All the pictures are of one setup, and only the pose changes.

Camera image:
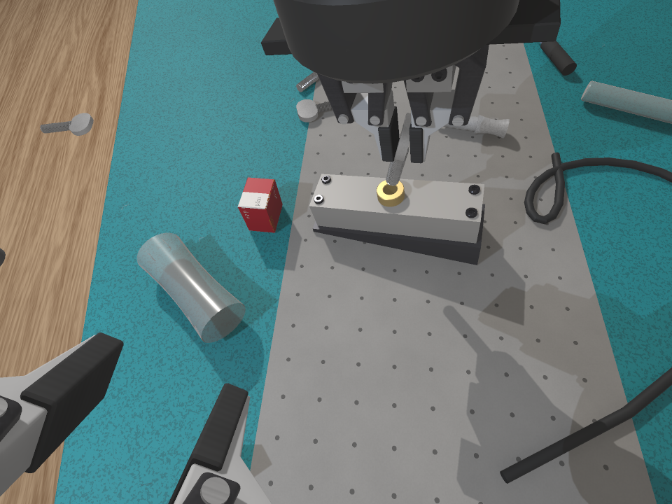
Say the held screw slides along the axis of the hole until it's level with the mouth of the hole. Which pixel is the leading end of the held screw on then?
[393, 195]
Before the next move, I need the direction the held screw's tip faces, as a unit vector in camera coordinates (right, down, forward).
[-0.04, 0.44, 0.90]

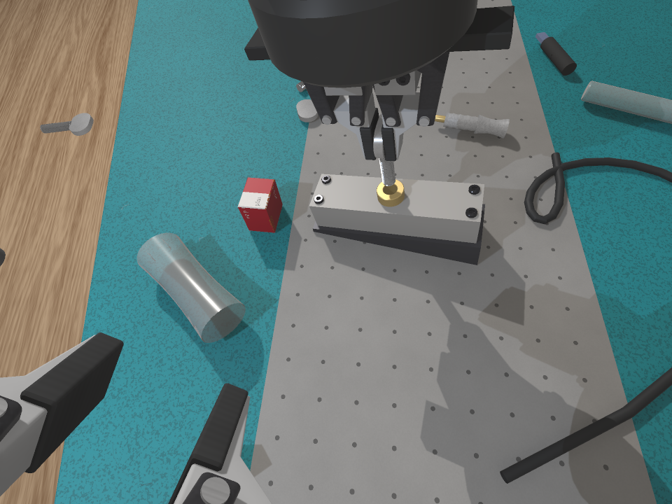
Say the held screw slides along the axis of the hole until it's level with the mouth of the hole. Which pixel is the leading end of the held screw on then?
[390, 189]
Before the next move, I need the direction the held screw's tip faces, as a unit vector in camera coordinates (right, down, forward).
[0.21, 0.52, 0.83]

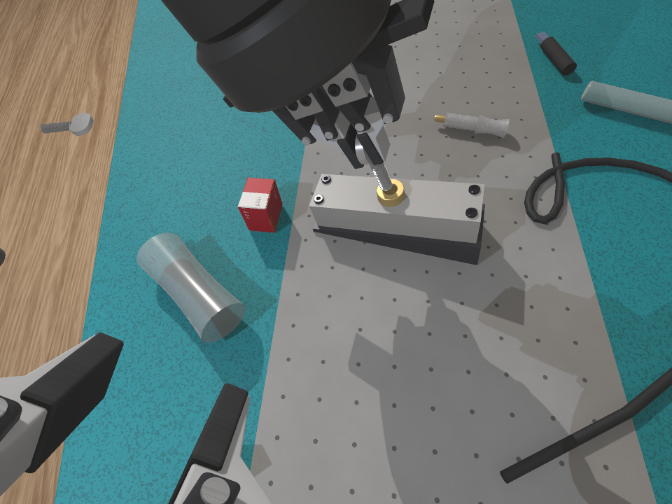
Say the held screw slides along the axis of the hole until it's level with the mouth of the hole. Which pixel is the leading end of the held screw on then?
[387, 189]
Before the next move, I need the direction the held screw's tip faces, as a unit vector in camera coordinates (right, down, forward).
[0.40, 0.54, 0.74]

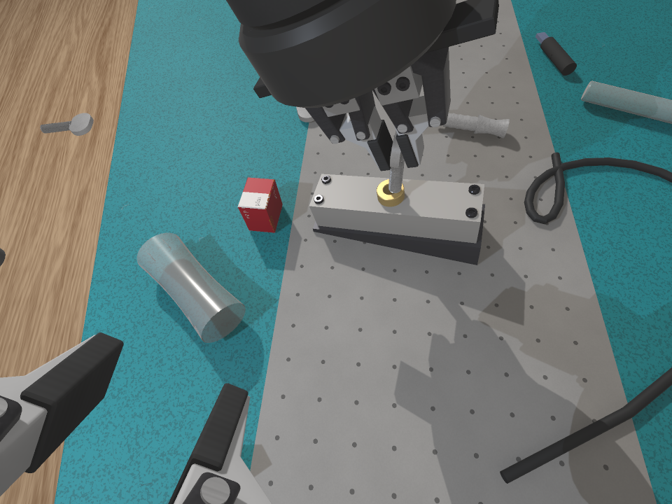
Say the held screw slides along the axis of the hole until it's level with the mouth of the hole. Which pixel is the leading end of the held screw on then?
[395, 190]
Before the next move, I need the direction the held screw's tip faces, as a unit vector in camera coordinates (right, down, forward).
[0.08, 0.50, 0.86]

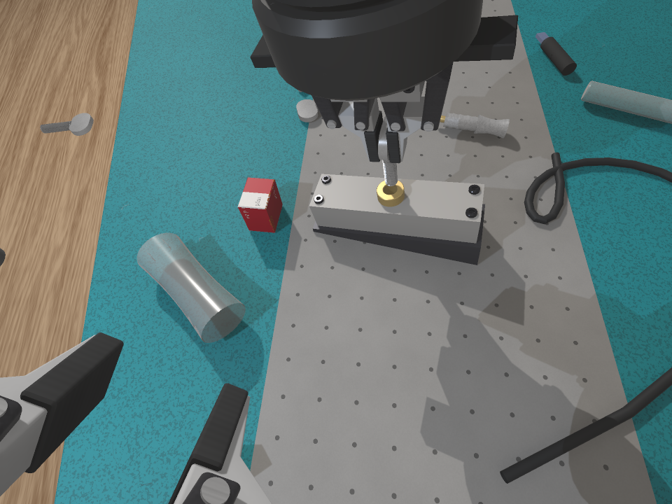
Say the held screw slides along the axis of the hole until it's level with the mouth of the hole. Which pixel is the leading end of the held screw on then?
[391, 185]
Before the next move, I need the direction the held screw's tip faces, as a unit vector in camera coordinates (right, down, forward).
[0.19, 0.49, 0.85]

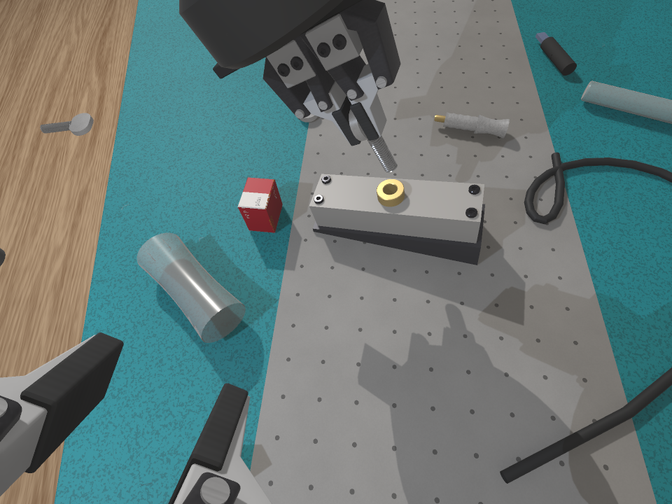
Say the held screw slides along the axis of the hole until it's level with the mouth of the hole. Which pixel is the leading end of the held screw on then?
[393, 189]
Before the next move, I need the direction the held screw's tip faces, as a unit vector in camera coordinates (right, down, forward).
[0.51, 0.59, 0.63]

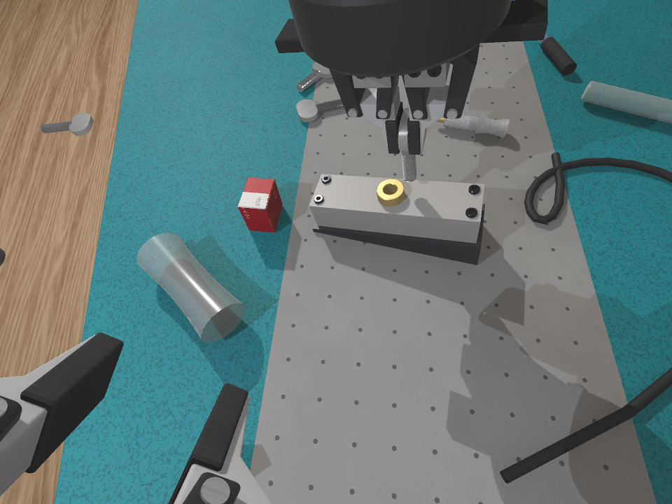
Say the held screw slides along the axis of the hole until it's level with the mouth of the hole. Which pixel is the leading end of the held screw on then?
[410, 183]
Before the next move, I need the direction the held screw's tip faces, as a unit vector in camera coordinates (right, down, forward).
[0.21, 0.56, 0.80]

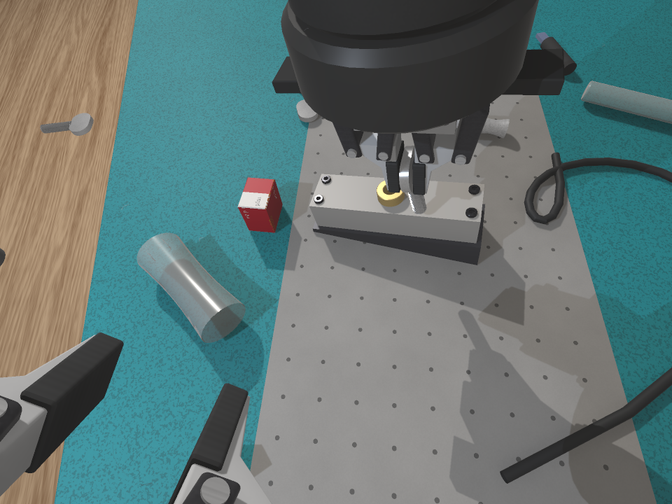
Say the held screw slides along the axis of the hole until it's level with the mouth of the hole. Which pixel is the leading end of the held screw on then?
[419, 209]
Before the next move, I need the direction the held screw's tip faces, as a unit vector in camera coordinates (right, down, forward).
[0.34, 0.48, 0.81]
